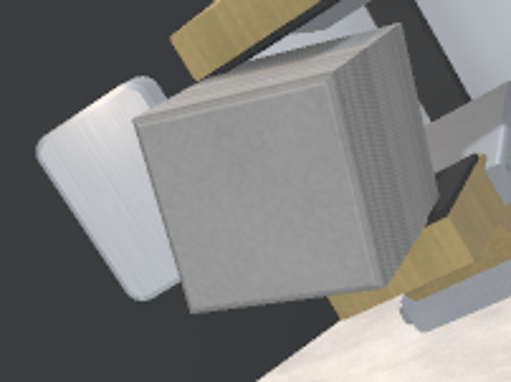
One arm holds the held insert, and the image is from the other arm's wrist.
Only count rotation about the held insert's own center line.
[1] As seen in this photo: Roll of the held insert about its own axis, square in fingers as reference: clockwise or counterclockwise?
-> Clockwise
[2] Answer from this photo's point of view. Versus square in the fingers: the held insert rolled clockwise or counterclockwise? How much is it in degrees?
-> 17° clockwise
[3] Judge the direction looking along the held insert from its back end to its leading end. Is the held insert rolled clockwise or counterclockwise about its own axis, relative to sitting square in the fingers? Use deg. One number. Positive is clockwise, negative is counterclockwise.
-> -17
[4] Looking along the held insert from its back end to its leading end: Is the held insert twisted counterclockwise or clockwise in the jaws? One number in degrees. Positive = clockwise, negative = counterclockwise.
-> -17
